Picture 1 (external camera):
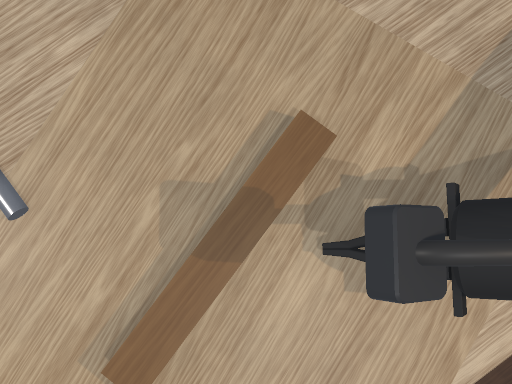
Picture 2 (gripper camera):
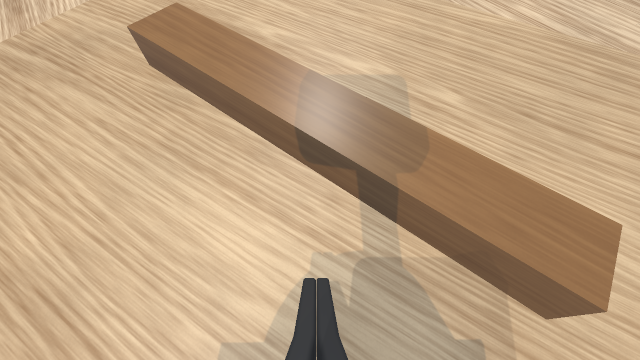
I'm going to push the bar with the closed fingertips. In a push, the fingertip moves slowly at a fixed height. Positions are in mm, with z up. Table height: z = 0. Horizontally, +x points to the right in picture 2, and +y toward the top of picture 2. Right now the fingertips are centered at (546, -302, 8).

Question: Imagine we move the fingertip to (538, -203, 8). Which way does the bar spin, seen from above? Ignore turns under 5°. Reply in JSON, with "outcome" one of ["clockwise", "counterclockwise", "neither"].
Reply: {"outcome": "neither"}

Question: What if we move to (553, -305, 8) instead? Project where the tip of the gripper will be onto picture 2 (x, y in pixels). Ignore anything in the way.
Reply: (335, 307)

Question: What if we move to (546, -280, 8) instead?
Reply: (316, 242)
